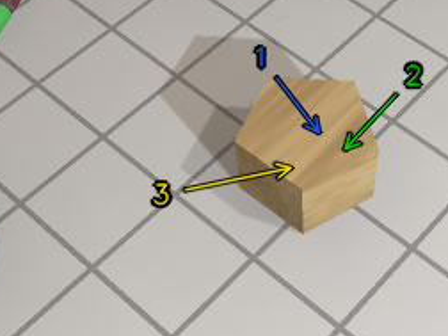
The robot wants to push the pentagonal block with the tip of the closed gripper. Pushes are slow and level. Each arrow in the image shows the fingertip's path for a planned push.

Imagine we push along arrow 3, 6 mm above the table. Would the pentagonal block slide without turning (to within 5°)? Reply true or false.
true
